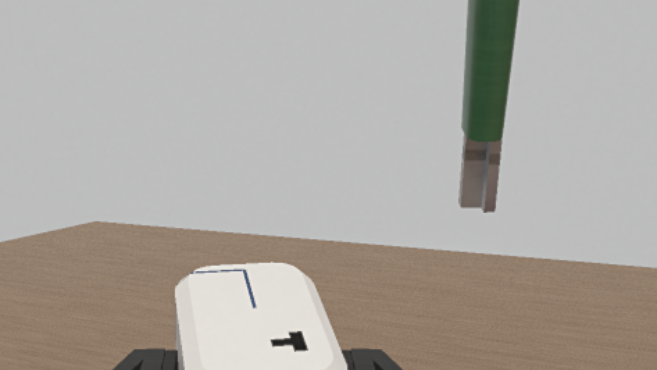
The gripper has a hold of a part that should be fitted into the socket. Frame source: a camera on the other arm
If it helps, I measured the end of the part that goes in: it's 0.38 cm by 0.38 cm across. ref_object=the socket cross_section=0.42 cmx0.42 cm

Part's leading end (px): (475, 205)
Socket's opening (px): (288, 341)
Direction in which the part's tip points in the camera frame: [0.02, 0.91, 0.42]
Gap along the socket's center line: 17 mm
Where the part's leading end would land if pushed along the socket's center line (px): (459, 327)
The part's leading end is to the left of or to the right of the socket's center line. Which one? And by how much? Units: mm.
21 mm right
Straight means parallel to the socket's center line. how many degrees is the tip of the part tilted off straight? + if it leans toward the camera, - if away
-2°
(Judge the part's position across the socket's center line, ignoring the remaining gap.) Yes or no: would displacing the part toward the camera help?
Yes
